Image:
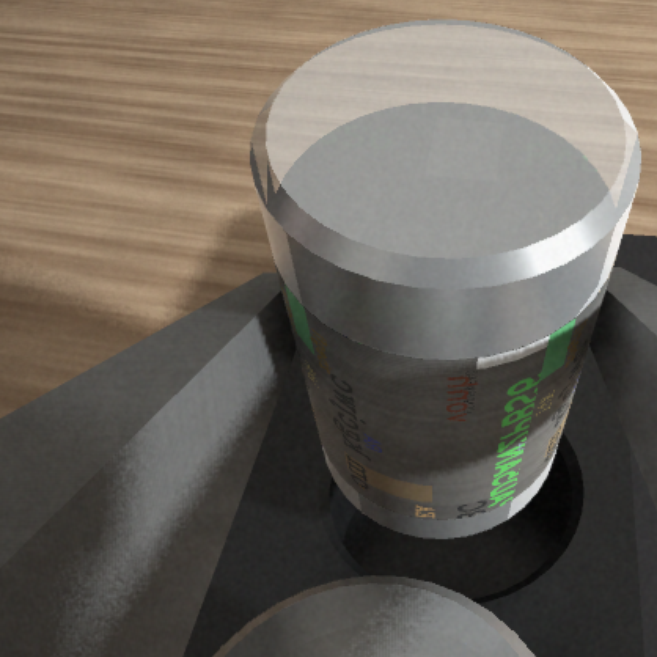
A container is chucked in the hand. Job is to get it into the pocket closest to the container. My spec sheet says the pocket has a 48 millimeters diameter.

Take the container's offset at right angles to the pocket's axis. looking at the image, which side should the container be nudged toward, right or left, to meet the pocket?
right

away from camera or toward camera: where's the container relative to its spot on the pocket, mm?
toward camera, 1.4 mm

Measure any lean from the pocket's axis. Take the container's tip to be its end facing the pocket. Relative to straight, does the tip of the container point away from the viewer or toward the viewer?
away

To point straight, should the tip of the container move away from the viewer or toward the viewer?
toward

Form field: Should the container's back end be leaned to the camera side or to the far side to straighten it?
The back end should be leaned 12° to the far side.
